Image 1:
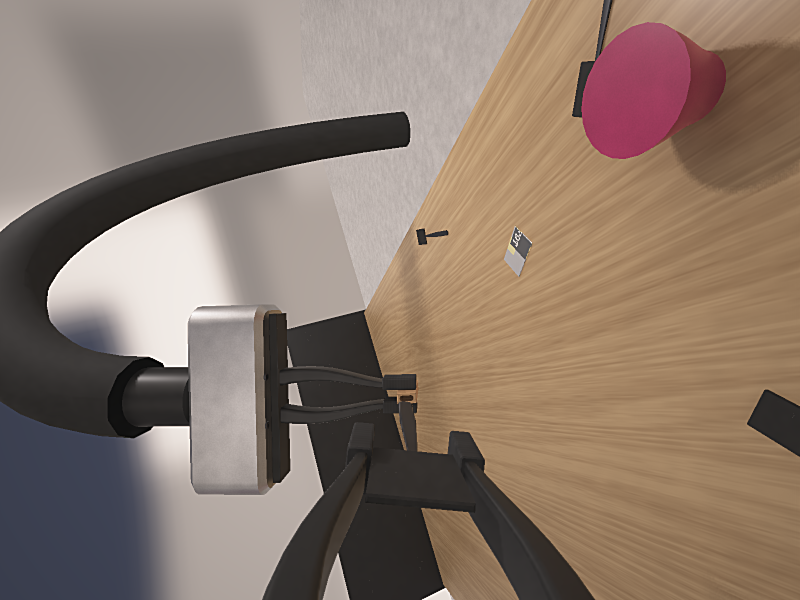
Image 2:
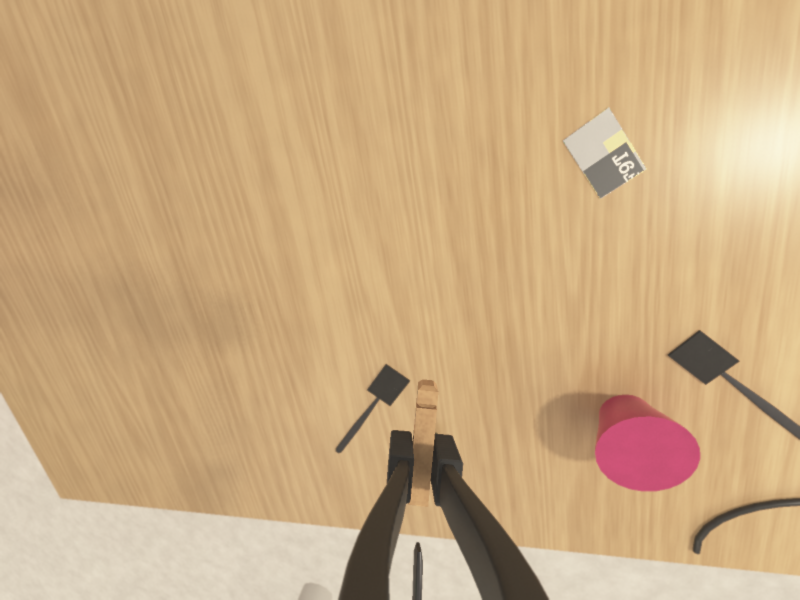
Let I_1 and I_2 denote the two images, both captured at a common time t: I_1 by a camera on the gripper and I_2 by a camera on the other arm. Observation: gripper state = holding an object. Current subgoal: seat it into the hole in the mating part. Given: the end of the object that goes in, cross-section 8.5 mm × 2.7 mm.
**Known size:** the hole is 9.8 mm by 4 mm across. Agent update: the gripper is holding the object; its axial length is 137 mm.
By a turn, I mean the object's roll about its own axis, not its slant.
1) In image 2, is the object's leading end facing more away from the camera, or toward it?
Toward
